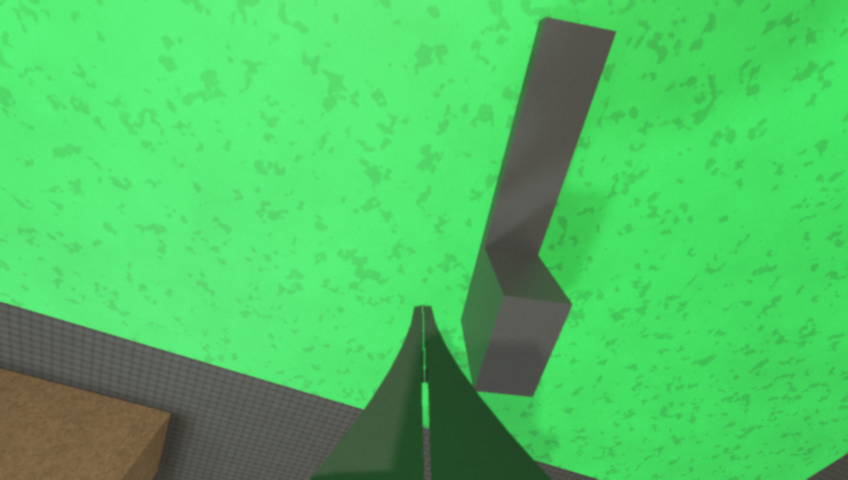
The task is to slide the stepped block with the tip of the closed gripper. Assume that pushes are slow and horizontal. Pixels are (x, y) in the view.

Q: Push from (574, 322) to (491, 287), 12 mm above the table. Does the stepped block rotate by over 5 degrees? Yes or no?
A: Yes
